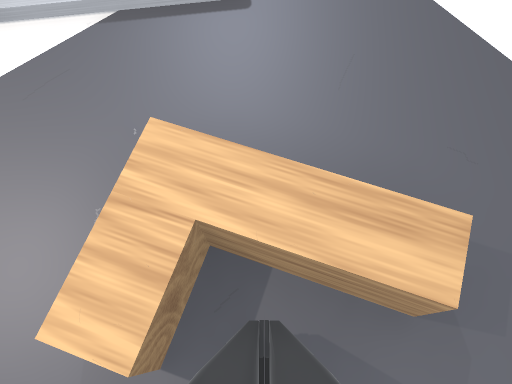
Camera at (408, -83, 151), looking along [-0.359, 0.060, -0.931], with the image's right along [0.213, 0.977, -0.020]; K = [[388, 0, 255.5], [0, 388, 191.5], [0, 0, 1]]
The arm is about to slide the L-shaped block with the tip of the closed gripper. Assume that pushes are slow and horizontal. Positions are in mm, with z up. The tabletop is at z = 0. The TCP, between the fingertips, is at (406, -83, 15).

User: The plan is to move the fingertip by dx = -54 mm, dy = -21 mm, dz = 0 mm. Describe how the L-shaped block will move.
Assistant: It slides, and turns clockwise by about 25° (seen from above).

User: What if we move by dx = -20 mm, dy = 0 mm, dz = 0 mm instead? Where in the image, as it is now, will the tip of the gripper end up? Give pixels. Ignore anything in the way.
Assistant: (250, 275)
